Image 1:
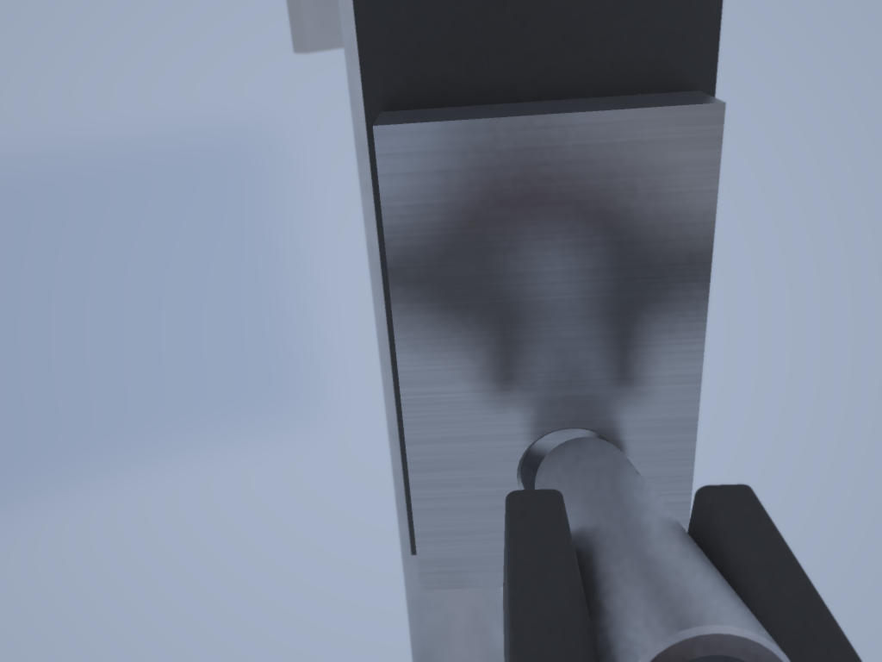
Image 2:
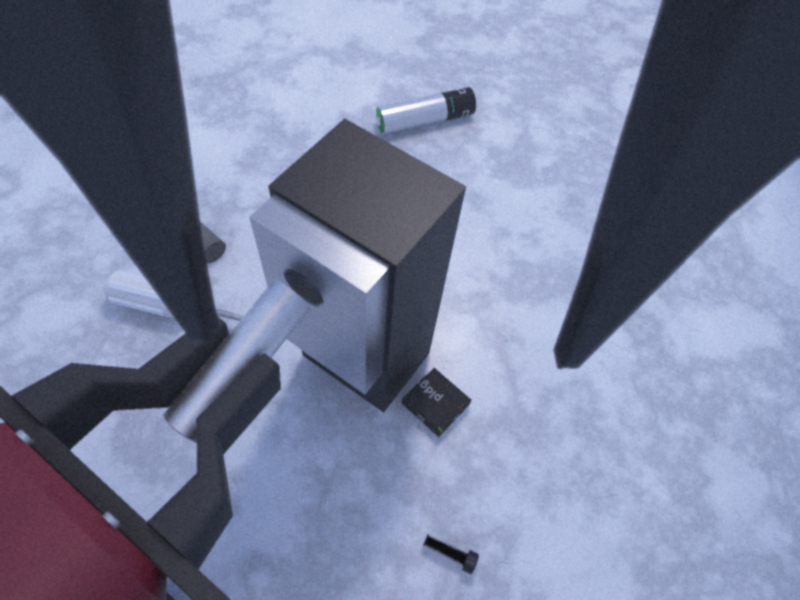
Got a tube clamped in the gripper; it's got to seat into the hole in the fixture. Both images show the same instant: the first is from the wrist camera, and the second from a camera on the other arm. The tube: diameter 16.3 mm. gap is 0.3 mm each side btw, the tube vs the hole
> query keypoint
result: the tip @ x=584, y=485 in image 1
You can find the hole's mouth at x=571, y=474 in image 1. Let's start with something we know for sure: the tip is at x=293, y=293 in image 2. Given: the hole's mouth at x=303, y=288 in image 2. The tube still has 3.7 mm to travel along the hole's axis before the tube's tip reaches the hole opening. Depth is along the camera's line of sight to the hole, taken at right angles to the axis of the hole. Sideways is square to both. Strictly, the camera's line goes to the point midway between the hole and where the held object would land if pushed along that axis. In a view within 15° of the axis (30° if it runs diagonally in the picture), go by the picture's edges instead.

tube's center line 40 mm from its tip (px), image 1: x=654, y=611
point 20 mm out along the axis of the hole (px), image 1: x=591, y=556
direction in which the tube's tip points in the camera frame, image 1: [0.00, -0.14, 0.99]
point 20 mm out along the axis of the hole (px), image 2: x=264, y=328
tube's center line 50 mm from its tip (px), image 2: x=198, y=410
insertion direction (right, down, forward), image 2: [0.58, -0.68, 0.44]
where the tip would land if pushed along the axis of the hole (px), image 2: x=300, y=286
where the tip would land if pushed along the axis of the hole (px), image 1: x=581, y=472

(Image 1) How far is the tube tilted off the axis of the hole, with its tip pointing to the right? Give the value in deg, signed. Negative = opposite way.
-5

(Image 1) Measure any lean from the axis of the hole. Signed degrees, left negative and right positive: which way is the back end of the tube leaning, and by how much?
+5°

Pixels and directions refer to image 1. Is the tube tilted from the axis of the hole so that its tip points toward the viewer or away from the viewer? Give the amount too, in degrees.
away, 16 degrees

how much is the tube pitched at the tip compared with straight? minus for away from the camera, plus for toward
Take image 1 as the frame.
-16°

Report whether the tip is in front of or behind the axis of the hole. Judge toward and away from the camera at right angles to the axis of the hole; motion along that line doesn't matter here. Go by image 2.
behind

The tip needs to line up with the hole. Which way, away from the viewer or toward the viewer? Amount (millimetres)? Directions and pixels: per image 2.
toward, 1 mm
